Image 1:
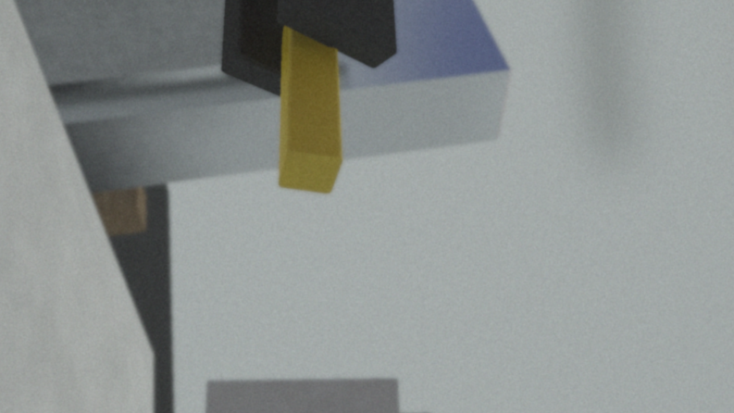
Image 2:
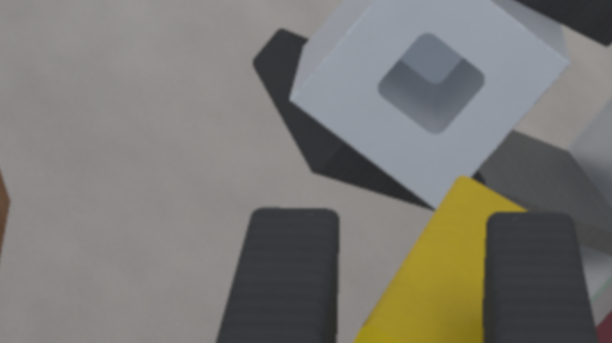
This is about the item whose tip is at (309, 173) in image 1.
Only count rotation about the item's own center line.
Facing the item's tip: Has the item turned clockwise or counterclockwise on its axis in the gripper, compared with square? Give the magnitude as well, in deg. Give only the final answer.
Counterclockwise, 26°
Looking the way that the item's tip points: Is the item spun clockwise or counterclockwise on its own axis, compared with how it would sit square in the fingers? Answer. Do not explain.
Clockwise
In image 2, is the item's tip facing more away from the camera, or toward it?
Away
